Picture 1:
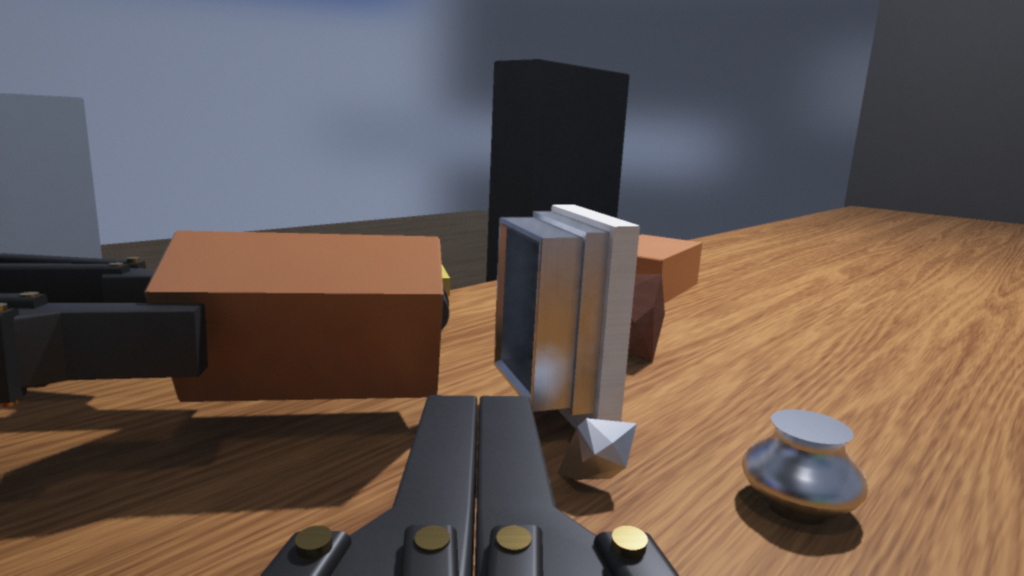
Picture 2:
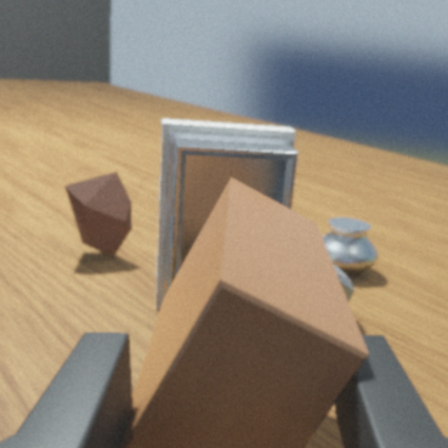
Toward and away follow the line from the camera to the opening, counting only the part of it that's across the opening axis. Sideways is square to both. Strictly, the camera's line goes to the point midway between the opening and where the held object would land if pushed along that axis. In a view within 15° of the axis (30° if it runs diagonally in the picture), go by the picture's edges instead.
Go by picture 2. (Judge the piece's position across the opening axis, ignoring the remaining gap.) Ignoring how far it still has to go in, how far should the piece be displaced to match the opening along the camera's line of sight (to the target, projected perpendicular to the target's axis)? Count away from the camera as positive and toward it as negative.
-1.3 mm
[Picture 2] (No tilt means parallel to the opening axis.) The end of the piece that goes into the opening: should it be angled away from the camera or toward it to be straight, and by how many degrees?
Toward the camera, 5°
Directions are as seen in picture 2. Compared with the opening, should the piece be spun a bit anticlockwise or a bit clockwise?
anticlockwise
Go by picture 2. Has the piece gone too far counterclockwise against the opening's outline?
No
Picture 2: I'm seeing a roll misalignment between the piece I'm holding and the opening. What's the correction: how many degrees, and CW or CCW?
24° CCW
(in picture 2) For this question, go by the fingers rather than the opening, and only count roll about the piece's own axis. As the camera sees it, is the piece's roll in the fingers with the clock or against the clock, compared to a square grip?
with the clock
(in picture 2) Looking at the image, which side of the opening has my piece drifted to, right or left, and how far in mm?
Left, 2.7 mm
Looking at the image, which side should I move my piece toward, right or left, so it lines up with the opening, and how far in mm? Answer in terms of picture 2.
Right, 2.7 mm
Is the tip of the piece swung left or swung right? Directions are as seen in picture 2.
It's swung right.
